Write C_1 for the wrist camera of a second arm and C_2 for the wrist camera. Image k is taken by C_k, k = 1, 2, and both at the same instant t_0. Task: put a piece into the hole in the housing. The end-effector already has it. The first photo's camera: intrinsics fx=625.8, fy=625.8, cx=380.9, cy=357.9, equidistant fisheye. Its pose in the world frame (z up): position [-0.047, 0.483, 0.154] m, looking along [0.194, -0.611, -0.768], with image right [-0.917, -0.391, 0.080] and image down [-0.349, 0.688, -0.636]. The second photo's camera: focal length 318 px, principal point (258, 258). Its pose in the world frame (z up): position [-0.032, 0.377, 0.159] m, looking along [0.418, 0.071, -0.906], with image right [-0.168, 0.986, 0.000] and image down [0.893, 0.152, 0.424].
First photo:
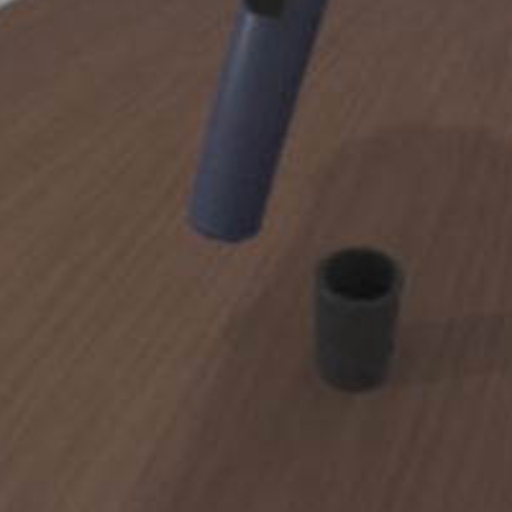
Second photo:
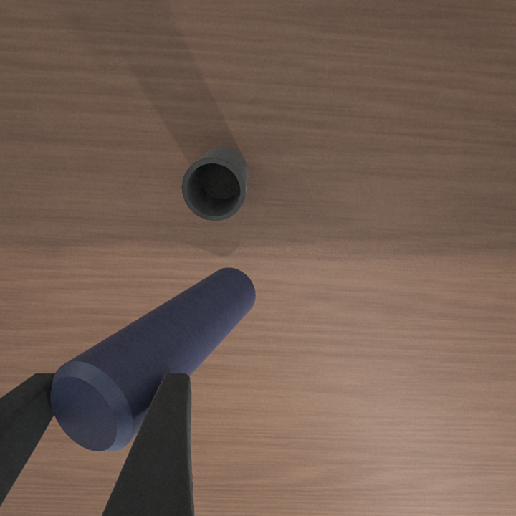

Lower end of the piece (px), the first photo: (221, 228)
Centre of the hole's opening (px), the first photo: (360, 274)
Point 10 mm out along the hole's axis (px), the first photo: (362, 246)
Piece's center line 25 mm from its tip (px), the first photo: (243, 140)
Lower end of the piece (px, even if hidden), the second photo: (233, 290)
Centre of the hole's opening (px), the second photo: (213, 190)
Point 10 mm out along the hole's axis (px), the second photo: (210, 197)
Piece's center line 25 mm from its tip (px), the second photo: (202, 316)
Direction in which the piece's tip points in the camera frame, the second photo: [0.33, -0.24, 0.91]
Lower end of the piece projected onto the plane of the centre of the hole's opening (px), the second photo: (235, 275)
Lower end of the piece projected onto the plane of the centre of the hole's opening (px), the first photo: (226, 264)
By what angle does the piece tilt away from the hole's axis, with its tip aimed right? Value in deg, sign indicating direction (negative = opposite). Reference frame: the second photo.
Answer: 21.5
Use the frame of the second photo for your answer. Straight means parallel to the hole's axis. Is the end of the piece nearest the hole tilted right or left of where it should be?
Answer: right
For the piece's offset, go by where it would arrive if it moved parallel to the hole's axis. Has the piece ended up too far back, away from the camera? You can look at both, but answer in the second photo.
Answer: Yes
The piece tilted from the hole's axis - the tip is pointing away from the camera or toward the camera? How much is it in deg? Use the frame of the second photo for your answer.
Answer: 4.7 deg away
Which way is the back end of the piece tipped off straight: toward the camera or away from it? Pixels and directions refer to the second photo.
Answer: The back end is tipped toward the camera.
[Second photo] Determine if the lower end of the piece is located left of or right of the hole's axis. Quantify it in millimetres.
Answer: 17.0 mm right
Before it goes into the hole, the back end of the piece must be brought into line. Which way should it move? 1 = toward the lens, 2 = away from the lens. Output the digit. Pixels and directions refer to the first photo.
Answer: 1
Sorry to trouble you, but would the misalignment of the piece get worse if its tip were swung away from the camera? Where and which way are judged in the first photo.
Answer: No
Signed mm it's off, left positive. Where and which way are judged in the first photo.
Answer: 36.9 mm
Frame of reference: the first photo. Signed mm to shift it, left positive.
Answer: -36.9 mm
